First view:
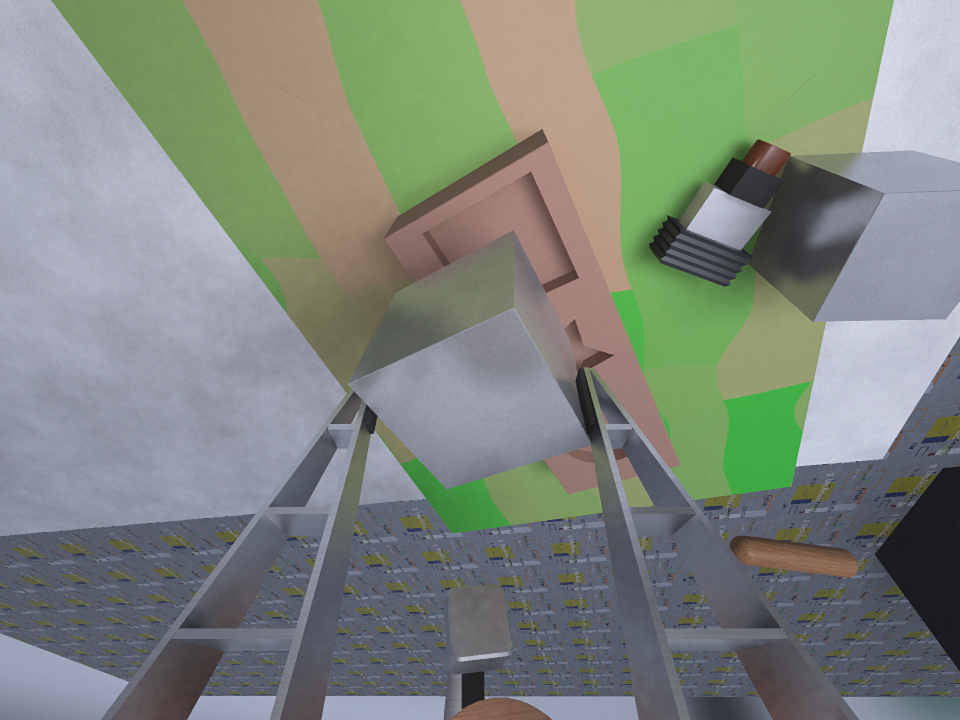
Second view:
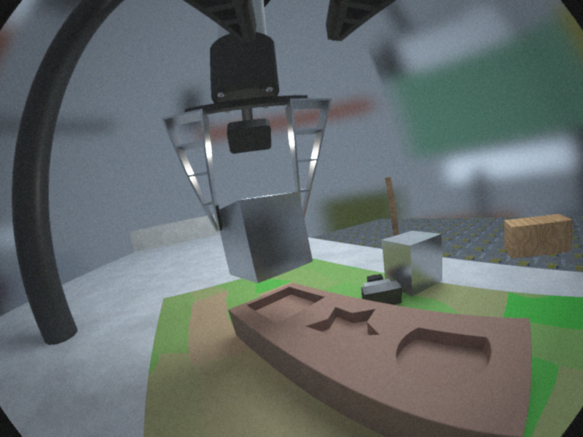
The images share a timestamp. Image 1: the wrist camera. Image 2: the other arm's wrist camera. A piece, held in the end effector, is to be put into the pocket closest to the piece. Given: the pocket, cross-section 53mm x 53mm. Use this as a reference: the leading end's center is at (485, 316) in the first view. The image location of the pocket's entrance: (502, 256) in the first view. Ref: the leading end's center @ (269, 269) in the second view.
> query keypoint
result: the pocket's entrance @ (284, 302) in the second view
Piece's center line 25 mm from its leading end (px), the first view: (481, 352)
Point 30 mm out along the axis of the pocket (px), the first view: (502, 288)
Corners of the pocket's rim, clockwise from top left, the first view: (422, 233), (531, 171), (579, 278), (480, 322)
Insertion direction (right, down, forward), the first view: [0.05, -0.62, 0.78]
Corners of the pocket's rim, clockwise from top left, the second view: (246, 305), (289, 286), (325, 296), (277, 323)
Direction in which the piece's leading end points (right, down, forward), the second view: [0.21, 0.98, 0.02]
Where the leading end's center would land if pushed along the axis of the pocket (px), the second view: (278, 308)
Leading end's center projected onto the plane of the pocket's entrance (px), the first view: (487, 275)
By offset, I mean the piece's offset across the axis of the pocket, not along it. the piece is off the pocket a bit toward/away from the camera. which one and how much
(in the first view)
away, 9.6 mm
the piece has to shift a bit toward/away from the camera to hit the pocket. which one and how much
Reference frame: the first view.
toward, 9.6 mm
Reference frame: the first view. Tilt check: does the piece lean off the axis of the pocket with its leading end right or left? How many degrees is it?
1.2° right
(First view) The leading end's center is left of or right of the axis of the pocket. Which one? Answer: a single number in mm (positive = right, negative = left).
-6.6
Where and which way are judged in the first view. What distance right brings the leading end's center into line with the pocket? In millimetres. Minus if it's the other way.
6.6
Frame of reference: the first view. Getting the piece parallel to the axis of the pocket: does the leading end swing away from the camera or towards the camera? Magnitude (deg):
2.6° towards
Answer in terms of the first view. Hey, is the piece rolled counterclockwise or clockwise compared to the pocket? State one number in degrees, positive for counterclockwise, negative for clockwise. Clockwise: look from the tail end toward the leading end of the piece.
0.2
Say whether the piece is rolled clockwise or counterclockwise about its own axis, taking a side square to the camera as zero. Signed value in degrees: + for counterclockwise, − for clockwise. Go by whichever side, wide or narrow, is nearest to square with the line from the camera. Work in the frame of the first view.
34.8
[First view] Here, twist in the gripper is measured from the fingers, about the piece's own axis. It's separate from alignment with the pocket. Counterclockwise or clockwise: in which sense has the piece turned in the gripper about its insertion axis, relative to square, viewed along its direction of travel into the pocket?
Counterclockwise
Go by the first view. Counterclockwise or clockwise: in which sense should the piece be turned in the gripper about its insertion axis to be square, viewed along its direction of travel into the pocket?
Clockwise
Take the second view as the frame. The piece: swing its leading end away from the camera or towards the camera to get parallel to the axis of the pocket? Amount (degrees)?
2.6° away
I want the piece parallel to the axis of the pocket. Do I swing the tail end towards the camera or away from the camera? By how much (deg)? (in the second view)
2.6° towards
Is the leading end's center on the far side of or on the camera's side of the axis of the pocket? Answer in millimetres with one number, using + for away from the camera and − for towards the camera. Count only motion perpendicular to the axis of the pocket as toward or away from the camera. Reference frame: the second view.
-9.6
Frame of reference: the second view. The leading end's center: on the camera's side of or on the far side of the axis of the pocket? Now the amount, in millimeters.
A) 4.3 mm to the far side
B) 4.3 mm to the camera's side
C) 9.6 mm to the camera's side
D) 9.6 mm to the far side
C
